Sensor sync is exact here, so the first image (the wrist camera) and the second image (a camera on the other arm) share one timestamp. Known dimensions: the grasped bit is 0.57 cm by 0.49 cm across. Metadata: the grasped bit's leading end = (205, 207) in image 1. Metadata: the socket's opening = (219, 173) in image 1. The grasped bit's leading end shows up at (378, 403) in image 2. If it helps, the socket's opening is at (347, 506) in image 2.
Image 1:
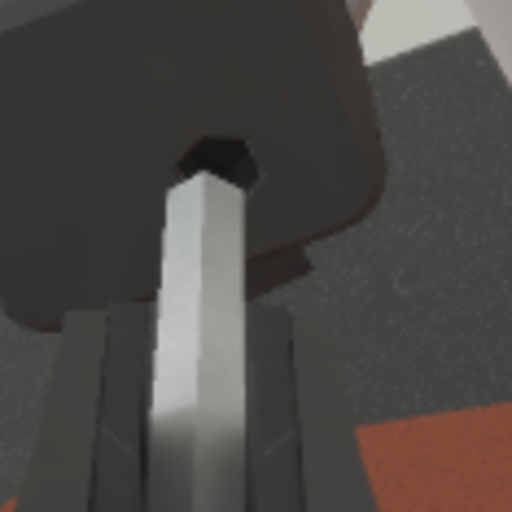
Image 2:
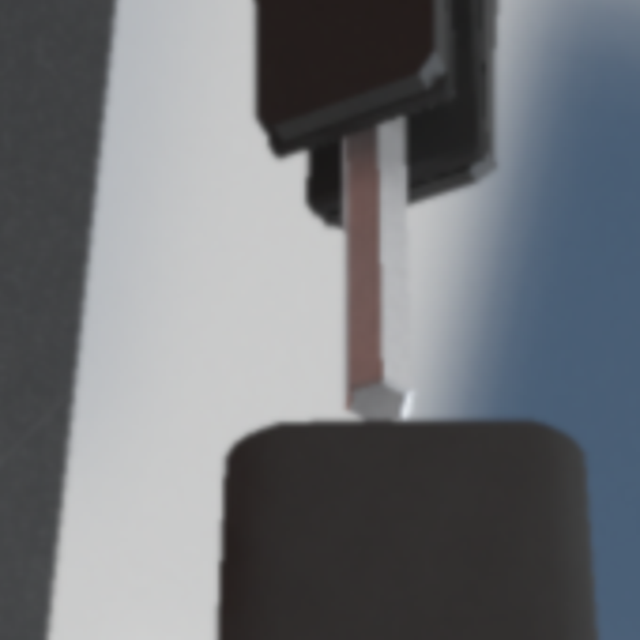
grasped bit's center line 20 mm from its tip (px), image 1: (200, 370)
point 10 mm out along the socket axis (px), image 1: (220, 237)
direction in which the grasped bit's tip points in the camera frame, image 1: [0.01, -0.43, 0.90]
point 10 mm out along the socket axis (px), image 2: (348, 399)
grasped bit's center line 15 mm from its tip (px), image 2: (375, 259)
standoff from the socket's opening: 10 mm
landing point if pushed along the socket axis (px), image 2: (378, 506)
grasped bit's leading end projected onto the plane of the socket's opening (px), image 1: (206, 146)
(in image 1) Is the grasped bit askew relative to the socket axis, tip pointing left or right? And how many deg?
0.7° right
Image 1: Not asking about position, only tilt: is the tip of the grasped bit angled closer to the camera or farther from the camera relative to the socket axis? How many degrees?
1.0° closer
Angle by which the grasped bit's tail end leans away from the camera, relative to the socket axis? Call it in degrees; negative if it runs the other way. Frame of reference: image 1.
1.0
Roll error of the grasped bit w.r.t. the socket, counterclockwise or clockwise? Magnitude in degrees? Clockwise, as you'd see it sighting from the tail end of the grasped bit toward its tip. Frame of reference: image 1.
20.8° clockwise
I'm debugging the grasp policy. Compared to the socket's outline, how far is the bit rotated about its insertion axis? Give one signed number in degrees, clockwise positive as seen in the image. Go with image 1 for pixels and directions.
20.8°
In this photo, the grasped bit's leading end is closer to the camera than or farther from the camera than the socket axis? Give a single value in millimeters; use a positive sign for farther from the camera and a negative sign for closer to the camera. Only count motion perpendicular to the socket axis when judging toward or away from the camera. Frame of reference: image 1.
-2
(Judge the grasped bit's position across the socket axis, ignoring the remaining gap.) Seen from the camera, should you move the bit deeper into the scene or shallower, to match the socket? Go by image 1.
Deeper
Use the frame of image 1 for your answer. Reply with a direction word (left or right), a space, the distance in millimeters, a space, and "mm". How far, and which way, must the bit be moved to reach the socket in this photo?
right 1 mm
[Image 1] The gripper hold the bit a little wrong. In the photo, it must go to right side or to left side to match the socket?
Right side
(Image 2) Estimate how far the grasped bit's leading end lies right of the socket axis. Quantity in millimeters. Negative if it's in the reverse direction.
2
